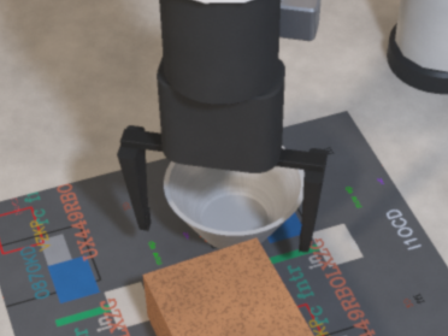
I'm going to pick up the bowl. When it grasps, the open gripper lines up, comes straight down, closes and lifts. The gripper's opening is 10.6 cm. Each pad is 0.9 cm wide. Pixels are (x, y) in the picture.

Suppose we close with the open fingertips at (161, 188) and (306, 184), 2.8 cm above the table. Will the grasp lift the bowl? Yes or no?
Yes
